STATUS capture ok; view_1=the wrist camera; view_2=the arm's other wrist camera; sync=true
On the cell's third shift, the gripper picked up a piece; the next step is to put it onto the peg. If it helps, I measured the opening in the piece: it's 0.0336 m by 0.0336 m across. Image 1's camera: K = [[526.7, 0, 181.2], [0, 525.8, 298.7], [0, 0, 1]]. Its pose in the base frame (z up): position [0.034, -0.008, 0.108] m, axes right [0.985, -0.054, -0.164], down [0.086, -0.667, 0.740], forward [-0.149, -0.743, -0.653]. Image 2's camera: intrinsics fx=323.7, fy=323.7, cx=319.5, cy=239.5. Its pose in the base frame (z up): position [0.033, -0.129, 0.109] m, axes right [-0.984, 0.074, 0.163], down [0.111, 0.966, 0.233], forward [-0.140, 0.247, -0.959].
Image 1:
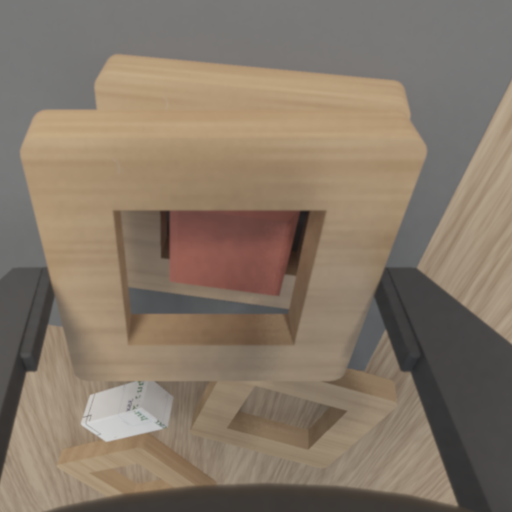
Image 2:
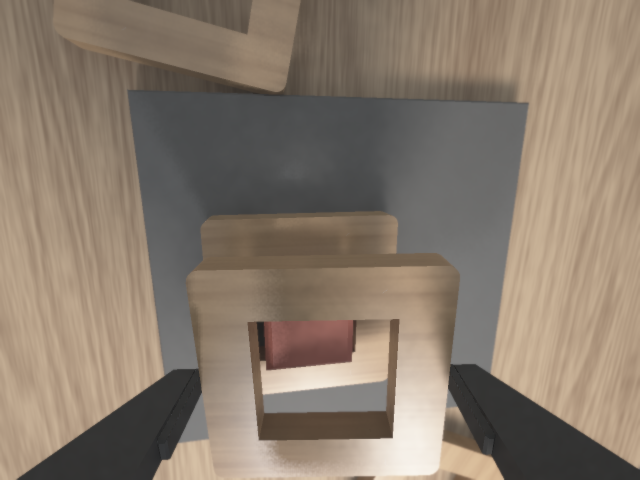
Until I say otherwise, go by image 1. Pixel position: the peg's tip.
(227, 254)
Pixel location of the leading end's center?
(212, 254)
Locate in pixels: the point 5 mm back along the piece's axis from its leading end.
(214, 272)
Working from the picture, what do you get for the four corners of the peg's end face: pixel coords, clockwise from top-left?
(178, 208), (287, 221), (271, 295), (176, 282)
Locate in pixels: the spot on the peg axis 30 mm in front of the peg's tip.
(208, 376)
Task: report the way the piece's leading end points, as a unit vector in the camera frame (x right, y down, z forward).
[0.00, -0.72, 0.70]
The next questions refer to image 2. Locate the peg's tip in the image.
(310, 330)
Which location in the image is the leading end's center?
(324, 360)
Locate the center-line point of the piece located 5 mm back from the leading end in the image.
(324, 373)
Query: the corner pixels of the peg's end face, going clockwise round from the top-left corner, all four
(270, 297), (348, 292), (347, 360), (273, 368)
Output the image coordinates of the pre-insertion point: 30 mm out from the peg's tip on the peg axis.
(332, 411)
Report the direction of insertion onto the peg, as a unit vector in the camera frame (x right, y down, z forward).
[-0.16, -0.23, 0.96]
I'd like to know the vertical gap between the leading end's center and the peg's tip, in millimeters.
6
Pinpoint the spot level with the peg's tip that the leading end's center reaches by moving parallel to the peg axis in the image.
(320, 347)
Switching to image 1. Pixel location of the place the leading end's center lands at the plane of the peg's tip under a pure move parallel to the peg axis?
(216, 233)
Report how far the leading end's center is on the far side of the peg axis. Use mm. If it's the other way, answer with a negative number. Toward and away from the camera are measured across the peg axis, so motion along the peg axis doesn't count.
-5
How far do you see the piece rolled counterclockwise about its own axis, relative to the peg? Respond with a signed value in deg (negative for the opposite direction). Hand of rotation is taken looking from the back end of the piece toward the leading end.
1
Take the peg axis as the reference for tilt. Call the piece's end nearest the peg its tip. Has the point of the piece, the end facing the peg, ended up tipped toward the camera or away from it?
Away from it
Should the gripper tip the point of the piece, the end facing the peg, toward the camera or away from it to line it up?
Toward the camera
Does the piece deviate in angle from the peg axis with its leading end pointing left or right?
left
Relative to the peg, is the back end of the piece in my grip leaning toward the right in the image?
Yes
